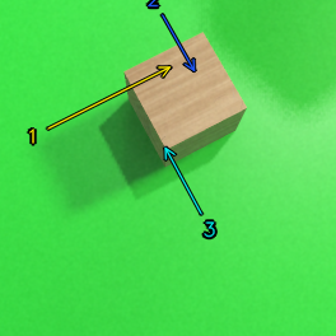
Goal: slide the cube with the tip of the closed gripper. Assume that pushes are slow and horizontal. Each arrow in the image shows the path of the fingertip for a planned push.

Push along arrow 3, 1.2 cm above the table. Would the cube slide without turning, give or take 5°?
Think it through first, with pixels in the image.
The push goes from (201, 213) to (165, 148).
In the image, it goes mostly up.
The center of mass is at (183, 102).
The push's line passes left of the center of mass.
Pushing up, left of the center of mass, turns it clockwise.
Answer: No.
